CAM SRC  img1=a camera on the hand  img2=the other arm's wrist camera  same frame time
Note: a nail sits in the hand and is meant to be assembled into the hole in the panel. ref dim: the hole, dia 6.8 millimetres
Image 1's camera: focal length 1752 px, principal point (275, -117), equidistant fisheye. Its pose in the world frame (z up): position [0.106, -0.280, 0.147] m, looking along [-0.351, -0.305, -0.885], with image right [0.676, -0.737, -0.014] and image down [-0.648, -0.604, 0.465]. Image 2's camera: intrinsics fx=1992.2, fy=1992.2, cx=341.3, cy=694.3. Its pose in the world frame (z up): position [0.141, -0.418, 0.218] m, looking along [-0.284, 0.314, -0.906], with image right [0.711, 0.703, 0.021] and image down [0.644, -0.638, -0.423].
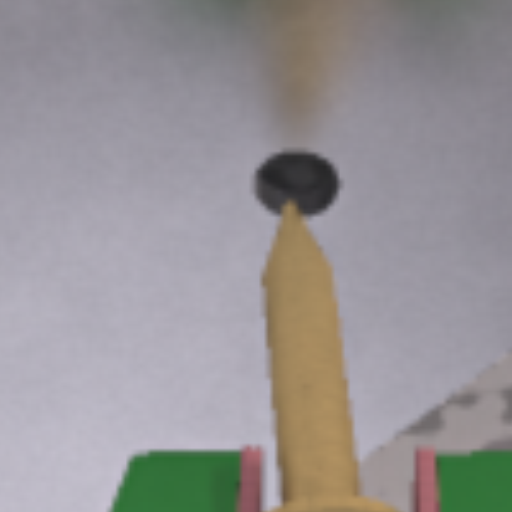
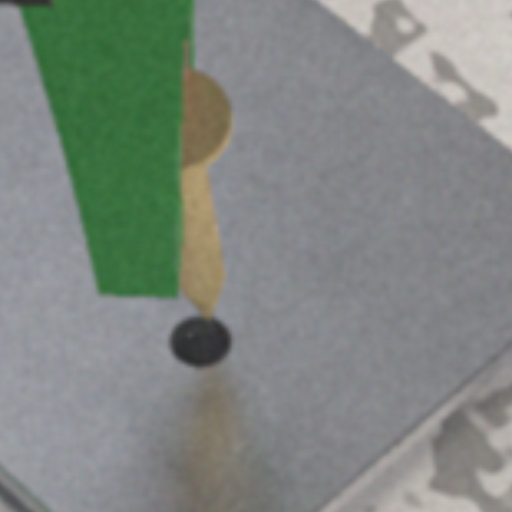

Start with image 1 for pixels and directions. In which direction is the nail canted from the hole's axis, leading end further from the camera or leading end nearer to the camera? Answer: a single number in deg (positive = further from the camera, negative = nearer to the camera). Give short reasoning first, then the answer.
If it were straight, the nail would be seen about 38° from end-on
It's seen about 42° from end-on
Its tail end leans 42 - 38 = 4° further from the camera, so its leading end points nearer to the camera
=> -4
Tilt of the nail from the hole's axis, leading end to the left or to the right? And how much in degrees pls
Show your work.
Leading end at (290, 205)
20 mm back along its center line: (310, 399)
If it were straight, that would be at (287, 387)
The difference has a component of 23.1 px to the right
At about 14.82 px/mm, that's 23.1 / 14.82 = 1.6 mm
Its tail end leans asin(1.6 / 20) = 5° that way, so its leading end points to the left
=> left, 5°
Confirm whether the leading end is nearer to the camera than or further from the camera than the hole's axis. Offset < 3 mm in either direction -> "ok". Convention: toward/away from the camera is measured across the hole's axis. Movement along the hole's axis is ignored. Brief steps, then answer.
Image 1: leading end at (290, 205), hole at (296, 185)
Image 2: leading end at (208, 316), hole at (200, 341)
Let g be the gap along the axis, d the offset away from image 1's camera, and s the offset to the right in image 1
s ≈ -0.5 mm
In image 1 it looks 1.6 mm out along the axis: 0.61 g + 0.79 d = 1.6
In image 2 it looks 1.0 mm across the axis (right is positive): -0.99 d - 0.13 s = 1.0
Solving: g = 3.8 mm, d = -0.9 mm
=> ok
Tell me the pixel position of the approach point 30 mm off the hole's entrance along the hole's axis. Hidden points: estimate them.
(294, 462)
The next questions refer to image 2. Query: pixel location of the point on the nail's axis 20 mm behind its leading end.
(186, 208)
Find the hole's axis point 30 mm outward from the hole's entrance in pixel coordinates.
(186, 156)
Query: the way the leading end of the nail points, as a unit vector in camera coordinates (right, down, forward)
[0.04, 0.35, 0.93]
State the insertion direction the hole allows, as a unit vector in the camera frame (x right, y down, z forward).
[-0.02, 0.42, 0.91]
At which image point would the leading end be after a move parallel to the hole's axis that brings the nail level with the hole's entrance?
(210, 338)
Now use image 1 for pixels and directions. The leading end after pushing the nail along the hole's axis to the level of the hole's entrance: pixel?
(290, 175)
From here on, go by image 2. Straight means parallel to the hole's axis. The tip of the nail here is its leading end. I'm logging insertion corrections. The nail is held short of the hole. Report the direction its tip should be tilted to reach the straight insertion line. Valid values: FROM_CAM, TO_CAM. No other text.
TO_CAM
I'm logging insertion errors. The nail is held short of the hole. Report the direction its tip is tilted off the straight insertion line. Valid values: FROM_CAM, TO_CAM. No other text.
FROM_CAM
